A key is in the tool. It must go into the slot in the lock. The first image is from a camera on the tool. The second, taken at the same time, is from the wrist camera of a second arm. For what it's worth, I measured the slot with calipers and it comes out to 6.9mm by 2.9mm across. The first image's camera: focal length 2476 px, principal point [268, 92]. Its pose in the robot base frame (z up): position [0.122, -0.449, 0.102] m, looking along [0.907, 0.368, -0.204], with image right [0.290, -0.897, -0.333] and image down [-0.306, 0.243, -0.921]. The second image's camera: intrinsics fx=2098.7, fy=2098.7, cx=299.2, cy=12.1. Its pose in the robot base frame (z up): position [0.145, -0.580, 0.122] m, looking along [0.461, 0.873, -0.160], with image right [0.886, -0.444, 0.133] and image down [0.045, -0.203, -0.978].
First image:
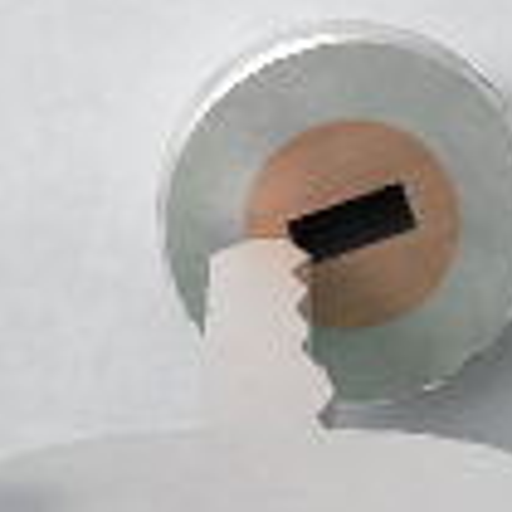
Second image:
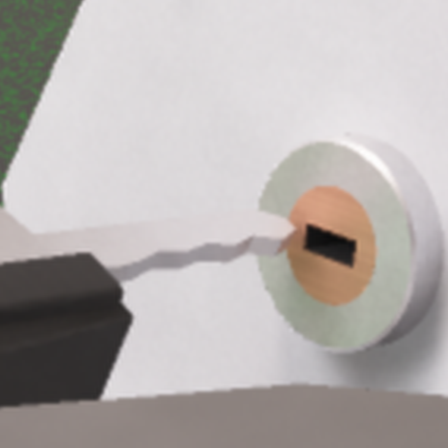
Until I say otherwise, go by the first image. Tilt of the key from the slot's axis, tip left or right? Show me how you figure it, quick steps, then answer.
Tip at [268, 259]
30 mm back along its center line: [268, 451]
If it were straight, that would be at [302, 439]
The difference has a component of 36.2 px left
At about 22.68 px/mm, that's 36.2 / 22.68 = 1.6 mm
Its tail end leans asin(1.6 / 30) = 3° that way, so its tip points right
Answer: Right
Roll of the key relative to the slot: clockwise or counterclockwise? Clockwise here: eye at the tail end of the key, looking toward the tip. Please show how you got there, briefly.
Across its tip, its midline runs from [251, 259] to [284, 259]
Matched to the slot, that would run from [252, 264] to [283, 253]
So it's rolled about 19° clockwise
Answer: Clockwise
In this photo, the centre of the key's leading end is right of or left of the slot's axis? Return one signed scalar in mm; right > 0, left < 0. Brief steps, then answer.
Tip at [268, 259], slot at [351, 225]
Gap along the axis ≈ 1.2 mm
Pushed straight in, it lands at [267, 253]
Its miss has a component of 89.1 px left
Scale that way ≈ 17.74 px/mm
Offset = 89.1 / 17.74 = 5.0 mm
Answer: -5.0
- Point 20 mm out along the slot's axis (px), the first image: [386, 328]
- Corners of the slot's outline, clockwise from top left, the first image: [285, 221], [401, 180], [417, 228], [302, 268]
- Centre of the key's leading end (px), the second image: [286, 232]
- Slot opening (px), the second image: [330, 245]
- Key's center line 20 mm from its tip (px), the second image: [138, 251]
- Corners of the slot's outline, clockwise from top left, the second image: [307, 222], [357, 240], [353, 268], [303, 249]
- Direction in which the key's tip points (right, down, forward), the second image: [0.71, -0.02, 0.71]
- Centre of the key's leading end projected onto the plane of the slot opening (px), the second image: [294, 231]
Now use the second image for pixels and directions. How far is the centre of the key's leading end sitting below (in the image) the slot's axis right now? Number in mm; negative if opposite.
-2.0
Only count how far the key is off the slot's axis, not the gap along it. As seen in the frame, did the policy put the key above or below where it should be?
Above
